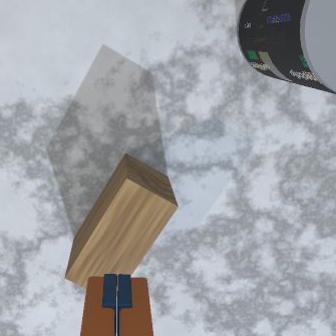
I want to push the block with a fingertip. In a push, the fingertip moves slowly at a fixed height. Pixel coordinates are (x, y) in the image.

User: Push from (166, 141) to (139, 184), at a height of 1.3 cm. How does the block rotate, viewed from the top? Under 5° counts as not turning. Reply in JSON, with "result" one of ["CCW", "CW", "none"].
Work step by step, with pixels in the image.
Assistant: In the image, it goes mostly down.
The center of mass is at (119, 224). Projected to the push's height, it's at (119, 214).
The push's line passes through the center of mass.
Pushing down, through the center of mass, slides it with almost no turn.
Answer: {"result": "none"}
